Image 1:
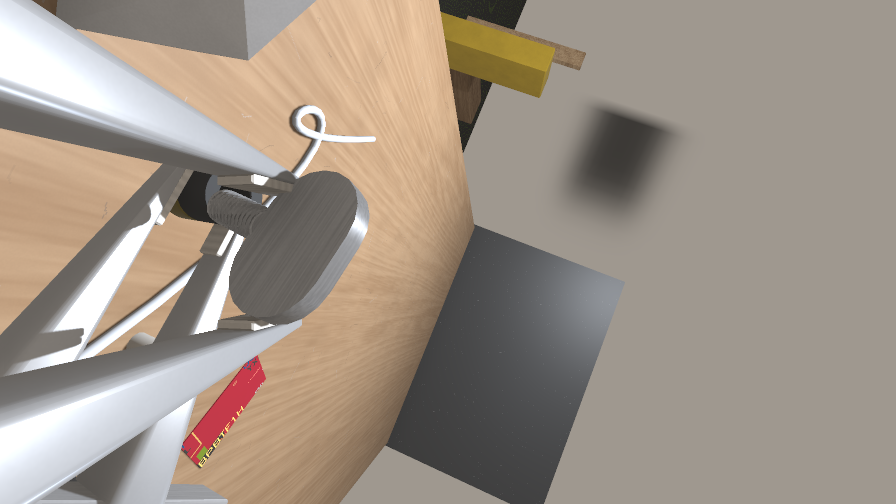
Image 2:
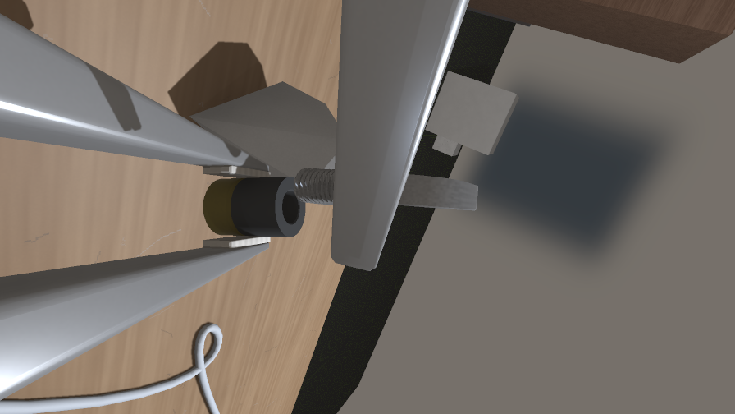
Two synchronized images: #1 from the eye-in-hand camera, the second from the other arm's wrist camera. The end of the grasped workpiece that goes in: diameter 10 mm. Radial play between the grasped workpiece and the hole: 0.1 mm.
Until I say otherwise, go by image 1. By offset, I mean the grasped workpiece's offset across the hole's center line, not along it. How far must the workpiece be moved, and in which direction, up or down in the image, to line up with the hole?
3.3 mm up

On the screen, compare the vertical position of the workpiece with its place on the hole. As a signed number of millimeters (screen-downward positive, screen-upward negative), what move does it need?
-3.3 mm

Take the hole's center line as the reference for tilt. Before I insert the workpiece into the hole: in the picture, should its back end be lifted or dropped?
Lifted

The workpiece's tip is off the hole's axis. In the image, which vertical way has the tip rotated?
Up

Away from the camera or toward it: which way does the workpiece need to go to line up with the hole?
away

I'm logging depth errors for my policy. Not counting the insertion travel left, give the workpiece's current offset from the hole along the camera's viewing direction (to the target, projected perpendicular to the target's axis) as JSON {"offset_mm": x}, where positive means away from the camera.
{"offset_mm": -8.4}

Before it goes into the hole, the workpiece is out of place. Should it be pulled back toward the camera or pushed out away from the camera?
Pushed out
